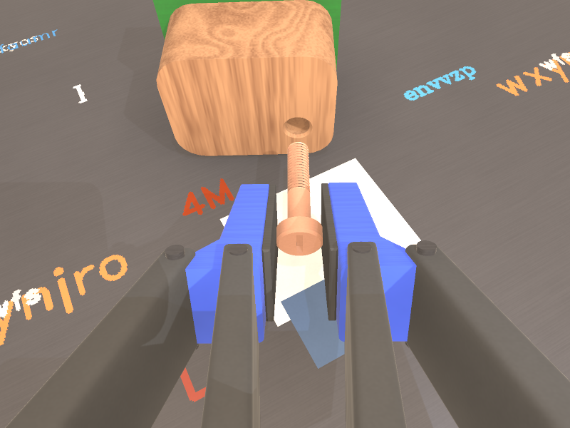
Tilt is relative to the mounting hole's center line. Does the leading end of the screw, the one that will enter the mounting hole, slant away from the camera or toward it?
away
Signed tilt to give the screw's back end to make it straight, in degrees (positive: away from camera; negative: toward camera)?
+5°
